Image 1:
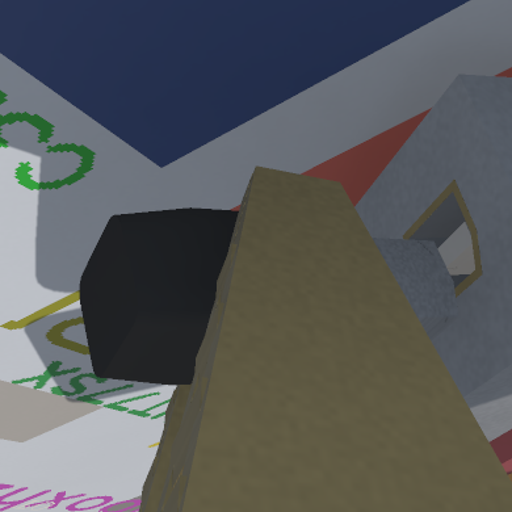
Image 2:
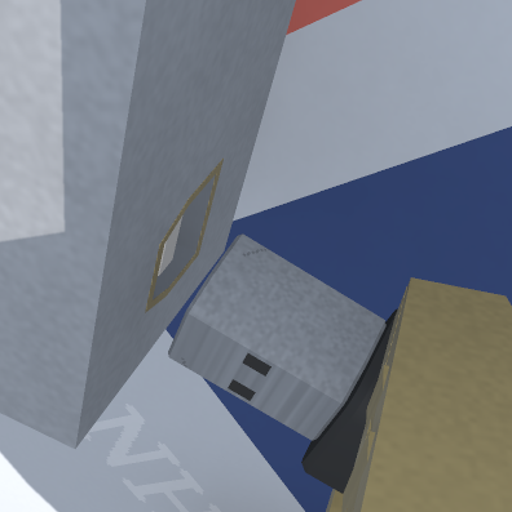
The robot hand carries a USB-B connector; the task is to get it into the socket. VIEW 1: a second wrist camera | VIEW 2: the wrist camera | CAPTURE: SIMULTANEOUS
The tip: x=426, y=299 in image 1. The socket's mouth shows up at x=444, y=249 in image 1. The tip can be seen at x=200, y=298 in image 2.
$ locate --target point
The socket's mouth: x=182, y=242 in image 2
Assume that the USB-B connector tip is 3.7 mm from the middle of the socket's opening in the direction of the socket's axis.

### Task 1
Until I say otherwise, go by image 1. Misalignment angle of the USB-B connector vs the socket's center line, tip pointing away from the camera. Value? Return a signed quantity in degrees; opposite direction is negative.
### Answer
6

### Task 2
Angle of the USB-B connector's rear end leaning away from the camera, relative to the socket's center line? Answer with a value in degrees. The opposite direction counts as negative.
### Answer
-6

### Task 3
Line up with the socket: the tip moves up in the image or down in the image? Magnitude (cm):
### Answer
Up, 0.45 cm

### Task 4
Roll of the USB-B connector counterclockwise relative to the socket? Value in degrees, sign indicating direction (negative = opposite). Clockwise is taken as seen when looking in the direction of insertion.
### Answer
5

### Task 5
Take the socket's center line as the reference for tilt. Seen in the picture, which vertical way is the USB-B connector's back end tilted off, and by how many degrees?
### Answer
Up, 3°

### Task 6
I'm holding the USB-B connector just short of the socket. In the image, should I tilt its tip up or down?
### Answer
Up

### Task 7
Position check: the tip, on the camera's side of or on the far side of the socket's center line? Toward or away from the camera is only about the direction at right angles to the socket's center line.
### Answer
Camera's side
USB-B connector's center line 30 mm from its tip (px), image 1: x=115, y=297
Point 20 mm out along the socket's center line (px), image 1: x=252, y=257
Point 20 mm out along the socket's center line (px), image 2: x=426, y=363
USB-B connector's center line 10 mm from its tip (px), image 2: x=324, y=372
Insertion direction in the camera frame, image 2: [-0.90, -0.44, -0.03]
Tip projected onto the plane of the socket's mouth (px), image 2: x=152, y=275
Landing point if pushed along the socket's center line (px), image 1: x=458, y=296

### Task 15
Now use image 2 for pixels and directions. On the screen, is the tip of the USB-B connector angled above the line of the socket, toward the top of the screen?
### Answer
Yes

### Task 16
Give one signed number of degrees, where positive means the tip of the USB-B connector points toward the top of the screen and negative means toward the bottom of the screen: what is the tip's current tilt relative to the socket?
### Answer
5
